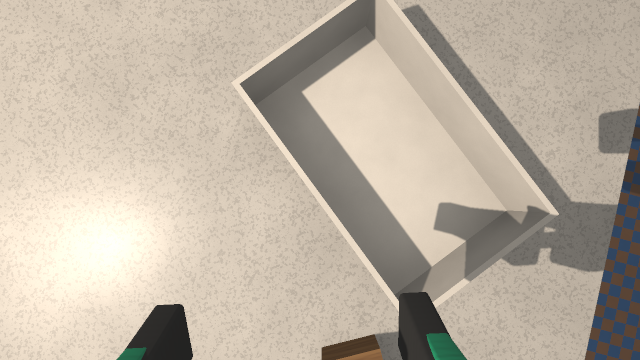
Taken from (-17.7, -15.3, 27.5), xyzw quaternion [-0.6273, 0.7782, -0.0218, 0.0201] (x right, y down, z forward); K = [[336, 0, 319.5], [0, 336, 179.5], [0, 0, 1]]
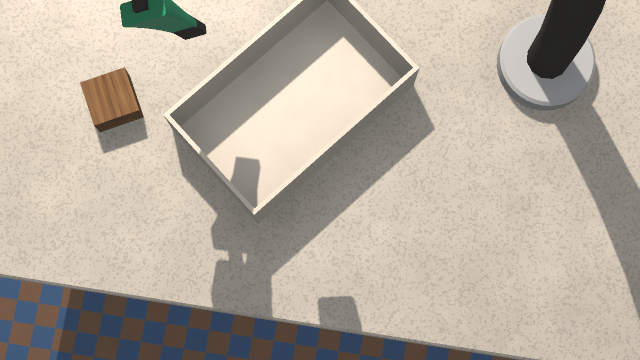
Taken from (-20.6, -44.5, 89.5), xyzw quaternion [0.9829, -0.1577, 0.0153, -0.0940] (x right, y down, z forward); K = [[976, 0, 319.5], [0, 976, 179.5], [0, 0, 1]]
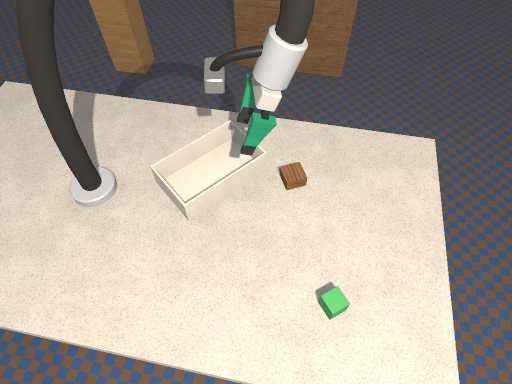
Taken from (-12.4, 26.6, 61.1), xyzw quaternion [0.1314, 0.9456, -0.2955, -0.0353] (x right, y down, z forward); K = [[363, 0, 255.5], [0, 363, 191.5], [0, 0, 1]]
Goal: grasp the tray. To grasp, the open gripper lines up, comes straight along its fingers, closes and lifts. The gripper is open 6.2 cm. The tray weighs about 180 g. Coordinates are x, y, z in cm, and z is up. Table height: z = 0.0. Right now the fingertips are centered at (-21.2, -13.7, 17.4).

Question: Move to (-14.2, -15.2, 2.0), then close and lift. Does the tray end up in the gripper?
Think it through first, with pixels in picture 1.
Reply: Open fingertips: (270, 157) and (351, 153)
Their height above the table: 2.0 cm
Way in: clear.
The fingers overlap it by 3.9 cm from their tips.
Width at the pads: 2.2 cm
Once gripped, the pads press on it head-on.
Weight: about 180 g
Center of mass: (383, 154)
The pads can hold that.
Answer: Yes
